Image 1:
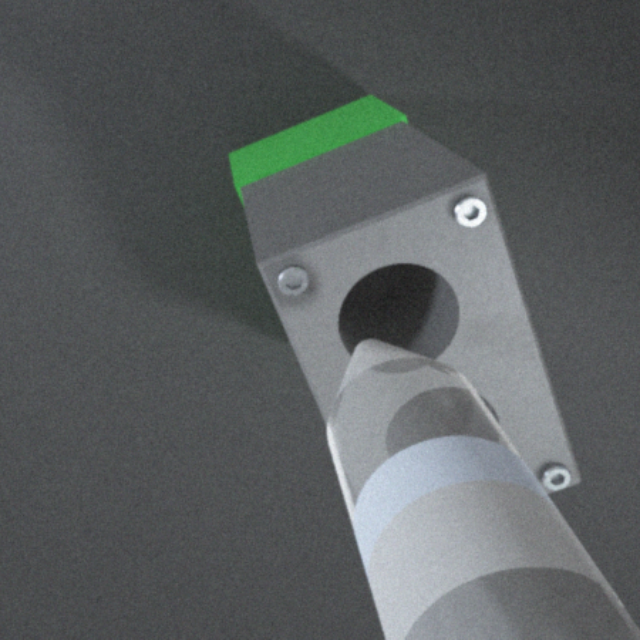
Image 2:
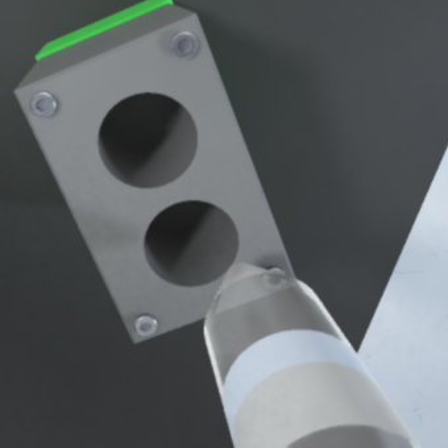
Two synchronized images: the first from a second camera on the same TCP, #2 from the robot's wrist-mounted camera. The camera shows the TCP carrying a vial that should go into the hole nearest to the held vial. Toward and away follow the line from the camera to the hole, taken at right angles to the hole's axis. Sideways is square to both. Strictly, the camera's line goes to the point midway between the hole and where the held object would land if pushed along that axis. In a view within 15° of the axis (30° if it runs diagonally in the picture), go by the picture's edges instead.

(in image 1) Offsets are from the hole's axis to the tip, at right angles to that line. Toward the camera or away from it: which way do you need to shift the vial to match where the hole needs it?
Away

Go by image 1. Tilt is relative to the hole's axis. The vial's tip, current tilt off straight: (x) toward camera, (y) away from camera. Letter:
x

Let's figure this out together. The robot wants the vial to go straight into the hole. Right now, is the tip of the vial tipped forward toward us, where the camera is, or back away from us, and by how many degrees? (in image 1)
Forward toward us, 2 degrees.

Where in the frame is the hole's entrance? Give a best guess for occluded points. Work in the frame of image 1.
(398, 319)

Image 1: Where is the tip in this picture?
(370, 353)

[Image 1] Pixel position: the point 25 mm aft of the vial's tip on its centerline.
(411, 440)

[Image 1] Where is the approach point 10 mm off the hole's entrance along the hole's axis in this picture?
(413, 343)

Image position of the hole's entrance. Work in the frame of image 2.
(191, 244)

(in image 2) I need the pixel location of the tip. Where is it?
(240, 274)

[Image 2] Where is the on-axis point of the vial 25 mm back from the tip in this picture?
(269, 338)

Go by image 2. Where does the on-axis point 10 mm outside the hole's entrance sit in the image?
(197, 263)

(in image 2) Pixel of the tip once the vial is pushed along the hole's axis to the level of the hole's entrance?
(226, 245)

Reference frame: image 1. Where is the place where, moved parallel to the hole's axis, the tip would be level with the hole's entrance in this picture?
(353, 318)
